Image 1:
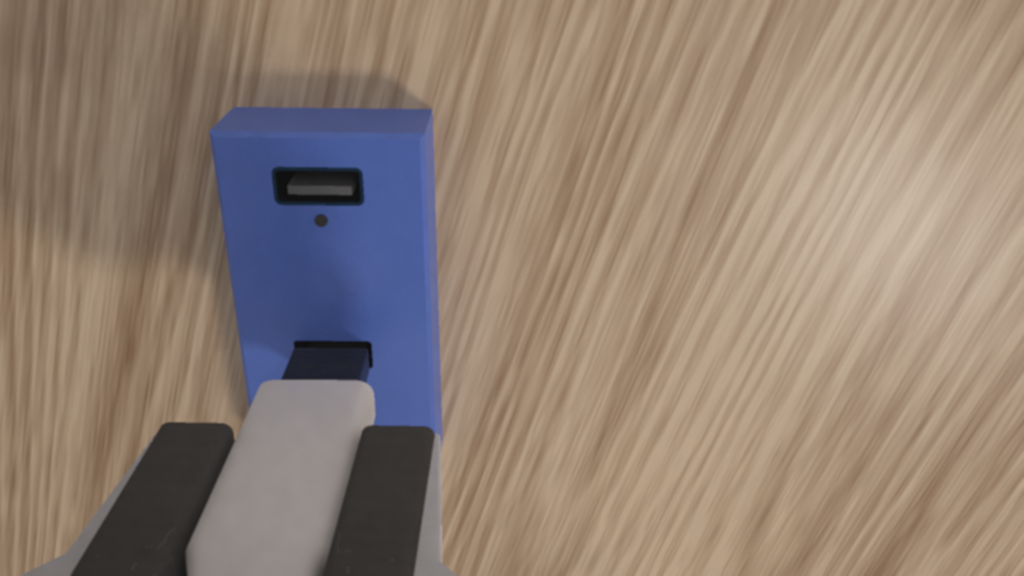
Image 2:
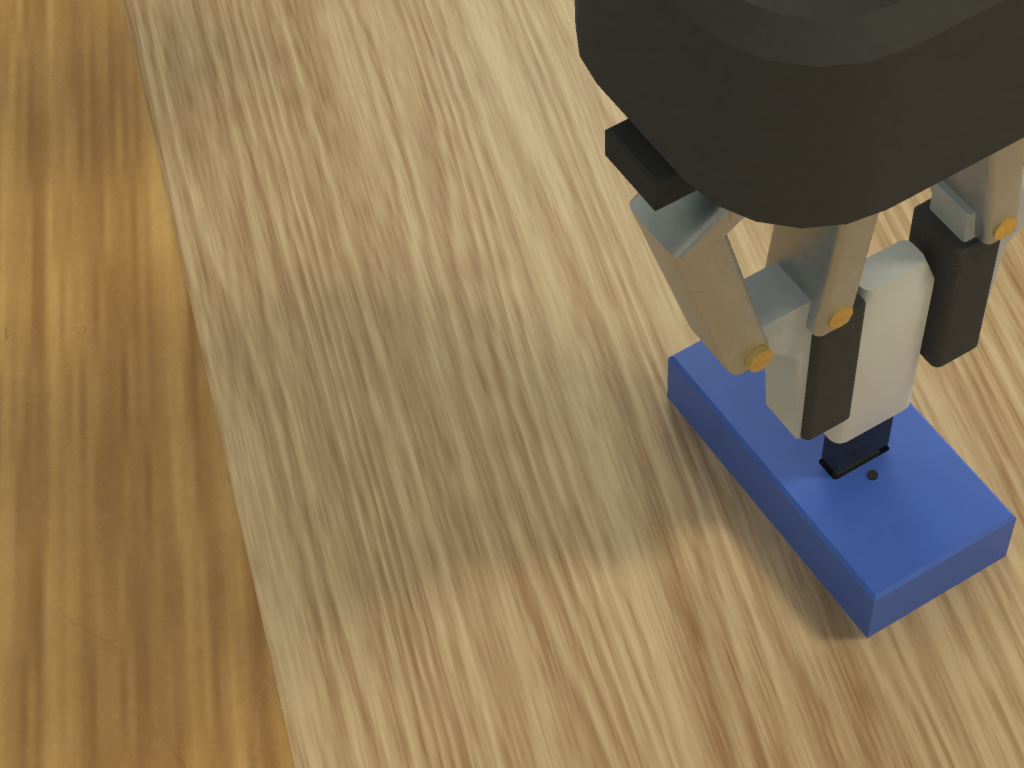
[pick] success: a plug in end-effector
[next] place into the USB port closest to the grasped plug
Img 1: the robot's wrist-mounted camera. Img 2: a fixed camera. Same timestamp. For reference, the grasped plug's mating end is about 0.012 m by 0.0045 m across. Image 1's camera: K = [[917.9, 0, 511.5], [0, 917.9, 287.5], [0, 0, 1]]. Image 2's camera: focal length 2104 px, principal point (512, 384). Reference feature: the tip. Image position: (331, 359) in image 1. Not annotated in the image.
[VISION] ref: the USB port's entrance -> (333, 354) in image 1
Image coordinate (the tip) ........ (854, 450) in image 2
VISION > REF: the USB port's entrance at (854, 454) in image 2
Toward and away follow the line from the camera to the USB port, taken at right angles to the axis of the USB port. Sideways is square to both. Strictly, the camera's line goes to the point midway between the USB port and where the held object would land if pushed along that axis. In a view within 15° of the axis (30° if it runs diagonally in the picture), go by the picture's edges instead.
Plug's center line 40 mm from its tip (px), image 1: (274, 528)
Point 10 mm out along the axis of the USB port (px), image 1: (321, 388)
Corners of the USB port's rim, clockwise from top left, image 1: (293, 340), (371, 341), (373, 368), (296, 367)
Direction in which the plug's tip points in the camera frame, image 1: [0.00, -0.45, 0.89]
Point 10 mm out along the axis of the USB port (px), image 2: (859, 423)
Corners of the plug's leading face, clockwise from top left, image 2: (820, 456), (873, 427), (889, 444), (835, 473)
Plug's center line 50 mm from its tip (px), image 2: (885, 275)
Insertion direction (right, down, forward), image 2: [0.04, 0.59, 0.81]
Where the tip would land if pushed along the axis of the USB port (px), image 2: (854, 455)
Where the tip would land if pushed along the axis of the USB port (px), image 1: (333, 354)
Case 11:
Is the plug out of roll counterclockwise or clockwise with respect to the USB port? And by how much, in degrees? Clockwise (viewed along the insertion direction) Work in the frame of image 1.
0°
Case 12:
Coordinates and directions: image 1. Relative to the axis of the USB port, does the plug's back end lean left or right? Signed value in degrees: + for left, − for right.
0
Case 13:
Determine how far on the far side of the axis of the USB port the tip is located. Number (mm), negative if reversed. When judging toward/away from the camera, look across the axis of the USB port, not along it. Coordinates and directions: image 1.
0
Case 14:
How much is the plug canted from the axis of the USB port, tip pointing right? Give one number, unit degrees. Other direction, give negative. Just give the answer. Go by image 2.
0
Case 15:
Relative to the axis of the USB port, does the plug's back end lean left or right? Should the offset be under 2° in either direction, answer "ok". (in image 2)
ok
